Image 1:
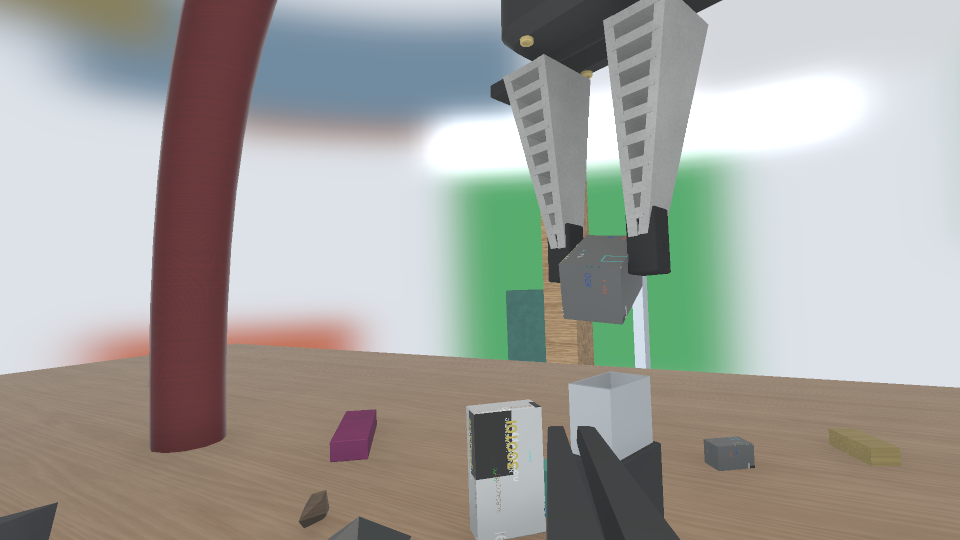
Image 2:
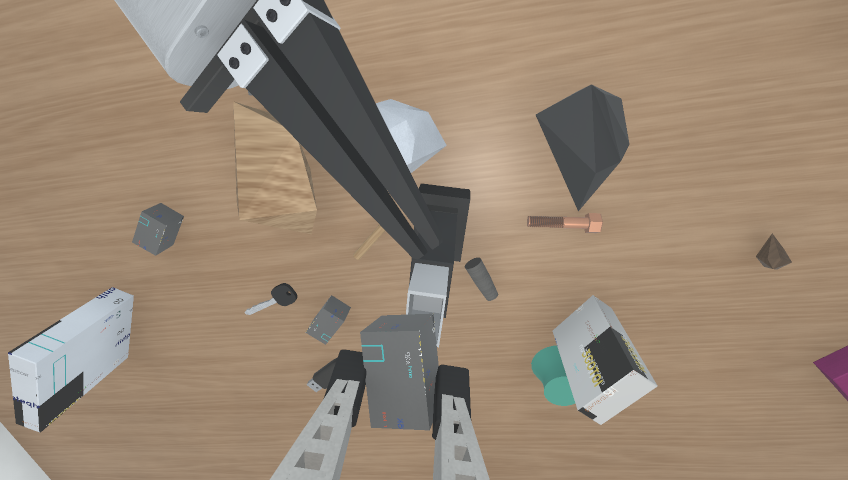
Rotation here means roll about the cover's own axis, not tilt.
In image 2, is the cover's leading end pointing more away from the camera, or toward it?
away

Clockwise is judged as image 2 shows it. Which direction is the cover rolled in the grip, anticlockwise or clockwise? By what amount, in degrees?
15° anticlockwise
